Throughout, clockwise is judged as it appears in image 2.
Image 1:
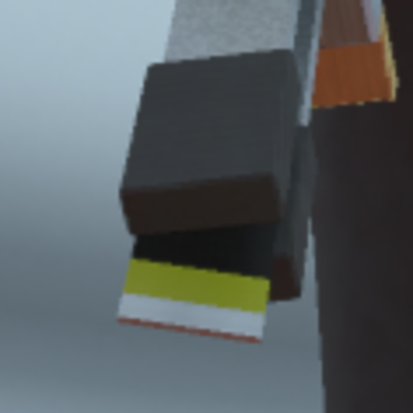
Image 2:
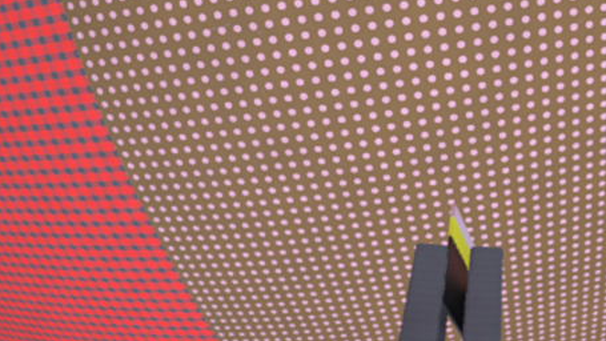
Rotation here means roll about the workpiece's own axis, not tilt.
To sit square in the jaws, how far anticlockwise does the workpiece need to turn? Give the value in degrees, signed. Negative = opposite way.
-18

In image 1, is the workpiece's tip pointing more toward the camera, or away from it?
Toward
